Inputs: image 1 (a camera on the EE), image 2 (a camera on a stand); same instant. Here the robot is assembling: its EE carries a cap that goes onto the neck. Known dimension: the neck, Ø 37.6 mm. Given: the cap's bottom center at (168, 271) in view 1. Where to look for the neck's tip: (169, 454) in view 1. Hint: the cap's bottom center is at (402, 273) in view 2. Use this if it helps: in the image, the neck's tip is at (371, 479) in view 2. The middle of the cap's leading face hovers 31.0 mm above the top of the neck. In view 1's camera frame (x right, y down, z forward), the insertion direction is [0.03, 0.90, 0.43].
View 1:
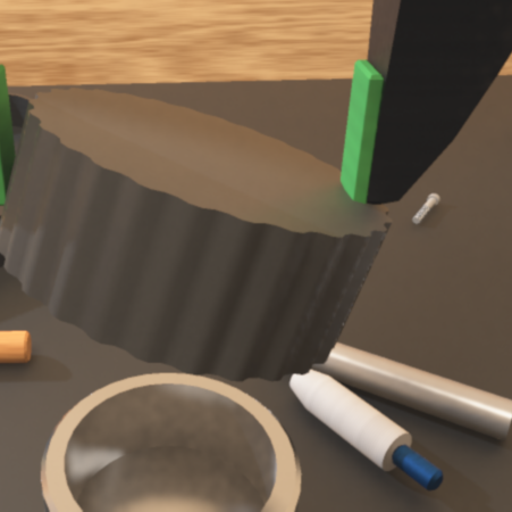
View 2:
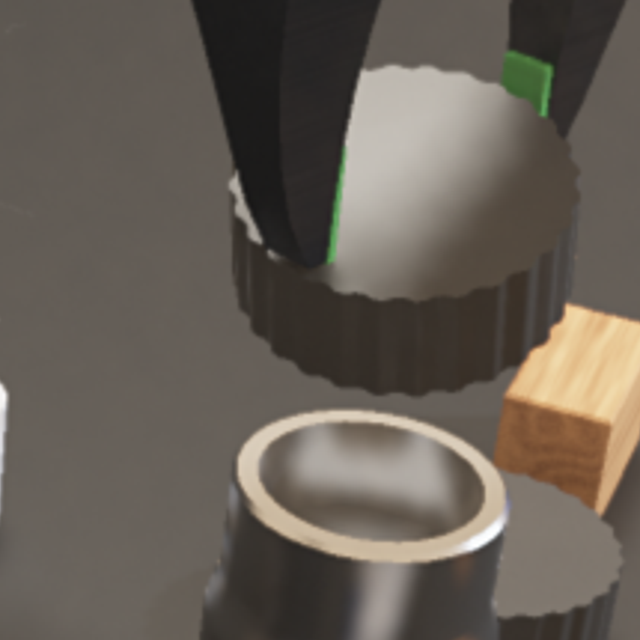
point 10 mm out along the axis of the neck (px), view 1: (169, 401)
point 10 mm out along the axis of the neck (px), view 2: (381, 414)
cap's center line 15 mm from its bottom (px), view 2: (404, 187)
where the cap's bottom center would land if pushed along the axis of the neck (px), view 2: (371, 479)
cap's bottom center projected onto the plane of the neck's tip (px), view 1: (169, 454)

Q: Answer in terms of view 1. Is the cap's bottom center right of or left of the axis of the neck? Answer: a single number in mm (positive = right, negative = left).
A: 0.0

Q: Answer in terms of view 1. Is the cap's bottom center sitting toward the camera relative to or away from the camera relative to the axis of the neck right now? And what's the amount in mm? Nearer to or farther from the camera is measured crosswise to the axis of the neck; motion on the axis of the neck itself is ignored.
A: 0.0 mm

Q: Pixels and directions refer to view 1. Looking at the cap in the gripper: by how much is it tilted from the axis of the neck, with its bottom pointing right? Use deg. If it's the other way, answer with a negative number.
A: -18

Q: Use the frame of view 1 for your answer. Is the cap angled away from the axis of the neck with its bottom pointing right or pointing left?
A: left

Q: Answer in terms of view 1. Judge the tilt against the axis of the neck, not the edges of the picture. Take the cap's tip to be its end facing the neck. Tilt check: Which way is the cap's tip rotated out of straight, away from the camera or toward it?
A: The tip is rotated 6° toward the camera.

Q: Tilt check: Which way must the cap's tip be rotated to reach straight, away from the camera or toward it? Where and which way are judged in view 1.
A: The tip must be rotated 6° away from the camera.

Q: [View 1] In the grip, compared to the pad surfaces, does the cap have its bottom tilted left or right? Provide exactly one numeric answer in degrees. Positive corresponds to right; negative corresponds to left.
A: -18
